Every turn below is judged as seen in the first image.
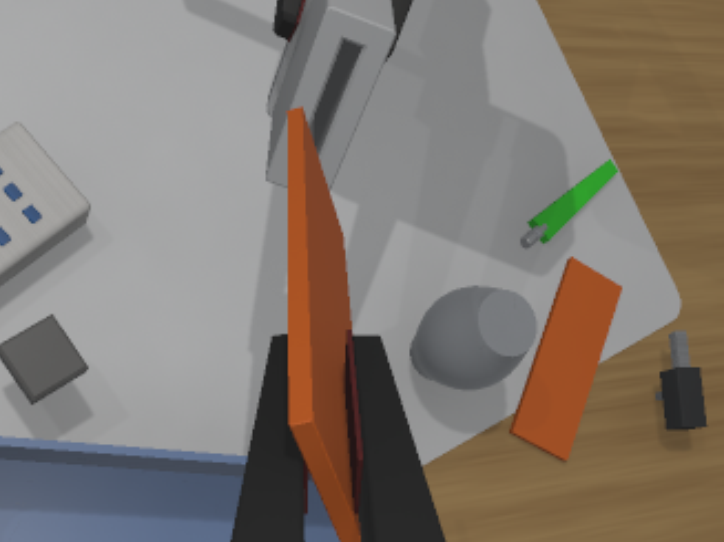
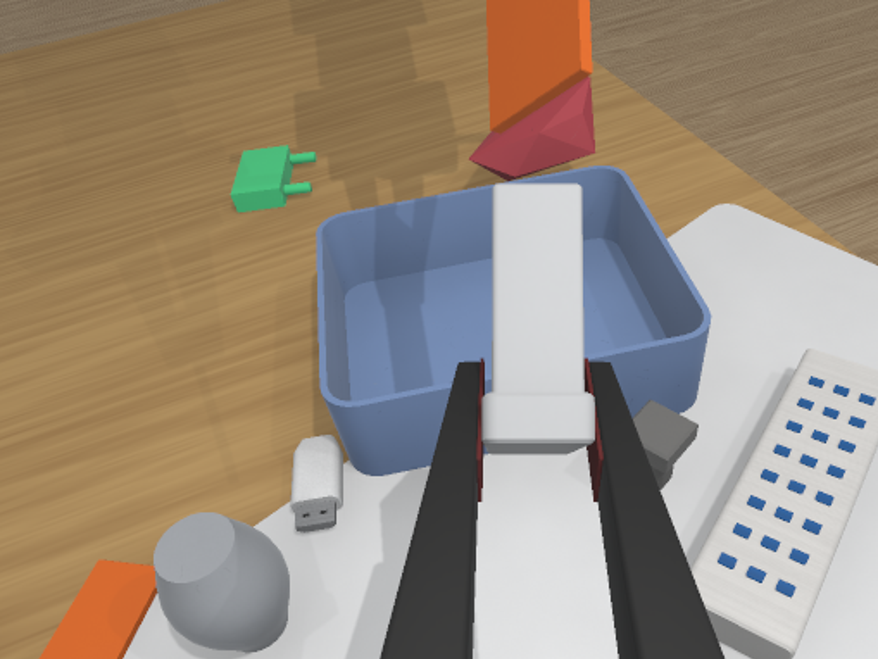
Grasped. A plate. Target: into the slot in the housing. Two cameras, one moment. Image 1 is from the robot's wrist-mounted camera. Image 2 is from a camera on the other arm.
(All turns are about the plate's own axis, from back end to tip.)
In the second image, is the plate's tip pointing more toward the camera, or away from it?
toward
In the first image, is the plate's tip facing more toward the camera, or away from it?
away
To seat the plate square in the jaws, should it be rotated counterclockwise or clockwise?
clockwise
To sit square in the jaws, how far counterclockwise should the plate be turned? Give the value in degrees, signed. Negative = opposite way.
-18
